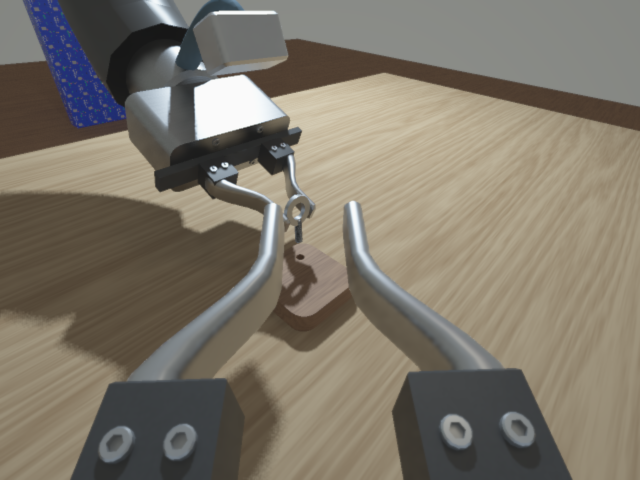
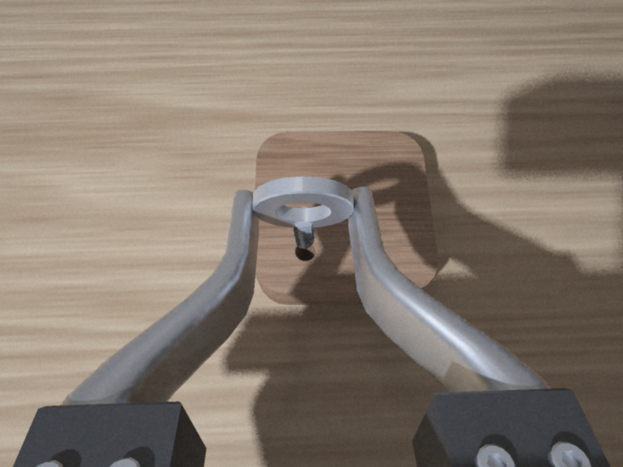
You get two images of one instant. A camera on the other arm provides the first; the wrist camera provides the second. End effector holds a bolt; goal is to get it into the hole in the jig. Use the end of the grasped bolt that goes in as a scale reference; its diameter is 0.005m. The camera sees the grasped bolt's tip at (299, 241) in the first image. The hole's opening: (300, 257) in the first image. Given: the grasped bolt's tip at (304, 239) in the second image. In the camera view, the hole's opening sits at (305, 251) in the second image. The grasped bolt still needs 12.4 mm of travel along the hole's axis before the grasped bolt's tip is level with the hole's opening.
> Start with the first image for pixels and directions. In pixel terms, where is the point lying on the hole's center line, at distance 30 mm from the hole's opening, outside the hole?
(301, 220)
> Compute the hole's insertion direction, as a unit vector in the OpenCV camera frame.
[-0.05, 0.79, 0.61]
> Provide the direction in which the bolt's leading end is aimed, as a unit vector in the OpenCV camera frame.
[0.02, 0.83, 0.56]
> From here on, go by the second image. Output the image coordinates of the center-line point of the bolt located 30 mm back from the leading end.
(302, 190)
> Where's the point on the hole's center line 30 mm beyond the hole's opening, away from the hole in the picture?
(304, 199)
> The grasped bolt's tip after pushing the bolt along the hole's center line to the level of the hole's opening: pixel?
(305, 256)
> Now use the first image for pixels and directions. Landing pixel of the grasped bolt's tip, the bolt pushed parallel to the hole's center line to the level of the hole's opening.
(298, 255)
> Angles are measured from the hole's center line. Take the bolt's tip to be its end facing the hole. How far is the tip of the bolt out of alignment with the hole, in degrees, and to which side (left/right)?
4.1 degrees, right
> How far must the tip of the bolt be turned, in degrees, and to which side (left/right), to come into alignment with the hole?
4.1 degrees, left
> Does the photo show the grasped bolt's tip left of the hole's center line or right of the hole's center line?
Left
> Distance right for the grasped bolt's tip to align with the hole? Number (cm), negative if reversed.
0.10
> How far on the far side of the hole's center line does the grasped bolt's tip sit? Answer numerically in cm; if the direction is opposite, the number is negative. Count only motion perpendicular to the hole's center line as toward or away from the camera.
0.13
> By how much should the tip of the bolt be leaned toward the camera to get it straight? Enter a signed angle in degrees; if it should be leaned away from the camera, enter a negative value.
-4.2°
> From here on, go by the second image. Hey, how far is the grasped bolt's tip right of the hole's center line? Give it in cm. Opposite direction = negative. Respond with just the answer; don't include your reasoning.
-0.02
